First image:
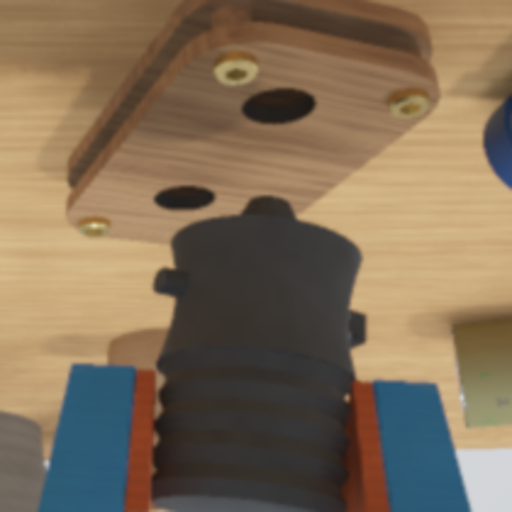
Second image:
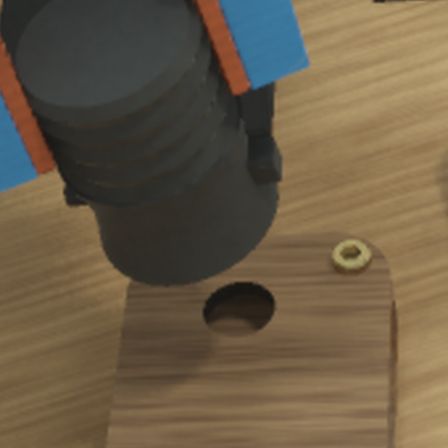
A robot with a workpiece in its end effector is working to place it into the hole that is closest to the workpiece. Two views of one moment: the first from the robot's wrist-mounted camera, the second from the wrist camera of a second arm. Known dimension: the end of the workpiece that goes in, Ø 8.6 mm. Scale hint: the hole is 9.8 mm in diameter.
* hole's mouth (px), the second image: (239, 309)
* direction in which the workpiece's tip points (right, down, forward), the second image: [0.21, 0.54, 0.82]
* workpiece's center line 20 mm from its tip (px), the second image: (153, 141)
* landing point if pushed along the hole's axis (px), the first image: (261, 107)
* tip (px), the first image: (269, 204)
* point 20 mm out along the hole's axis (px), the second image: (214, 205)
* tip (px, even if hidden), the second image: (205, 245)
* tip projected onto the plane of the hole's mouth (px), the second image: (223, 315)
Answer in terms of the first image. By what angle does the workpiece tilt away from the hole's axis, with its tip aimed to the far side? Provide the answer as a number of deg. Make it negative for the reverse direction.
1
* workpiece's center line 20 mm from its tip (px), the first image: (257, 358)
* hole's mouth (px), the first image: (278, 106)
